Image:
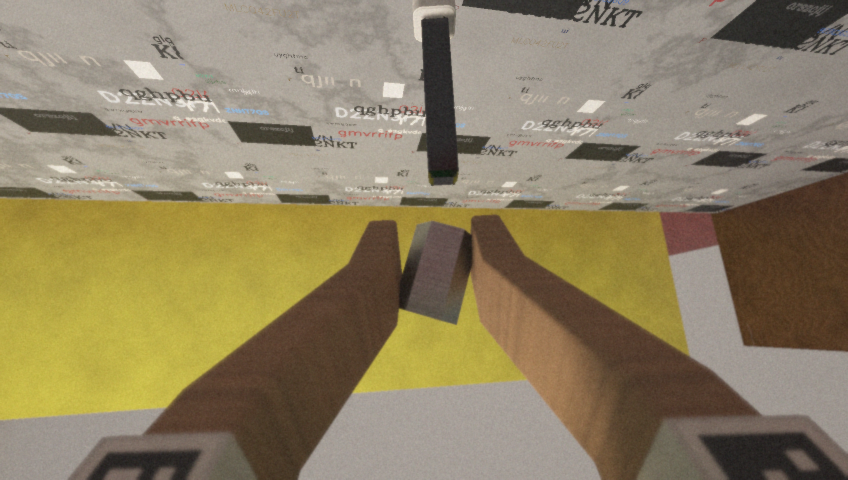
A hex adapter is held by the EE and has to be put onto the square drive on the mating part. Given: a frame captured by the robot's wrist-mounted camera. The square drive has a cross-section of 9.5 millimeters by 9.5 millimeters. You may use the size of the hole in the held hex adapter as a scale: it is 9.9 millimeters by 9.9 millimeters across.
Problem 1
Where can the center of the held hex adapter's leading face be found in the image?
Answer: [447, 231]
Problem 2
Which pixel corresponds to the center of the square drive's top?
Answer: [443, 181]
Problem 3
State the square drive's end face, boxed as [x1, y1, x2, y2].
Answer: [430, 175, 456, 186]
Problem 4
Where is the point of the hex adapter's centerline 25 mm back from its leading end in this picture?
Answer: [426, 309]
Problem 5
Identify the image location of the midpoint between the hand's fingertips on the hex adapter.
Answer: [435, 249]
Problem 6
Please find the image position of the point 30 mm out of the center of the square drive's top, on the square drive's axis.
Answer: [448, 275]
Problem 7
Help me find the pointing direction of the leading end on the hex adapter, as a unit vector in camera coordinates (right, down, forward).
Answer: [0.27, -0.94, 0.21]
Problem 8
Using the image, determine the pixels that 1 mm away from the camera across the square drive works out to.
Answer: 1.3
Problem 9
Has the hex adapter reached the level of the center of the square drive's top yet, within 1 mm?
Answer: no
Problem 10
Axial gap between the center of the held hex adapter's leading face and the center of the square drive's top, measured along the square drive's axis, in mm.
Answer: 15.5 mm
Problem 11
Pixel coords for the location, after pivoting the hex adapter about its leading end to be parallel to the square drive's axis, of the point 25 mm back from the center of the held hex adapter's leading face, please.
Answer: [451, 312]
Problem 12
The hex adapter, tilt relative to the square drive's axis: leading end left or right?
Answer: right
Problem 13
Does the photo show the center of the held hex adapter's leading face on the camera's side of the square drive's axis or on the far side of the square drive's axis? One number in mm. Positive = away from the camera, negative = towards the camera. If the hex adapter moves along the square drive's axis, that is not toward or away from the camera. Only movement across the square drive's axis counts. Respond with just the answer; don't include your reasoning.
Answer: 4.0
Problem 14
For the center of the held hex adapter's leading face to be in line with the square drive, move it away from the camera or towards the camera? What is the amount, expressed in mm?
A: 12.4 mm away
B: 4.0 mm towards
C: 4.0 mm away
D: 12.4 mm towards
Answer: B
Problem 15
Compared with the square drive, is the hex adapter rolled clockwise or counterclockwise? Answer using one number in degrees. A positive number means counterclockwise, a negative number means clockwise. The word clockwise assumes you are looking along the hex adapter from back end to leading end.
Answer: 0
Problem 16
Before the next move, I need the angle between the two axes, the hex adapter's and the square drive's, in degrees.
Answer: 18°
